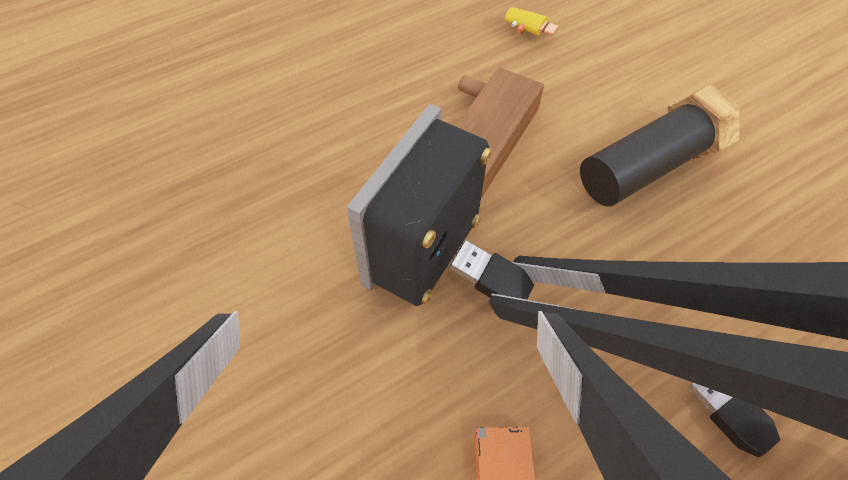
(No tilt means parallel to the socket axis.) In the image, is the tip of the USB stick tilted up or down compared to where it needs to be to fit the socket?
up
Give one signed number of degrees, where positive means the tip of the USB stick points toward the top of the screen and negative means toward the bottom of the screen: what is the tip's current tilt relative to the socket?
4
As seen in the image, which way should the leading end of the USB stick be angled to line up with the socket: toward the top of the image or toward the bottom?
bottom
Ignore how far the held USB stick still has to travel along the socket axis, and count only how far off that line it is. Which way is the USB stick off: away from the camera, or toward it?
away
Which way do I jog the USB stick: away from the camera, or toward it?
toward
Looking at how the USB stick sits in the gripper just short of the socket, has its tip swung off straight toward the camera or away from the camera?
Its tip has swung 13° toward the camera.
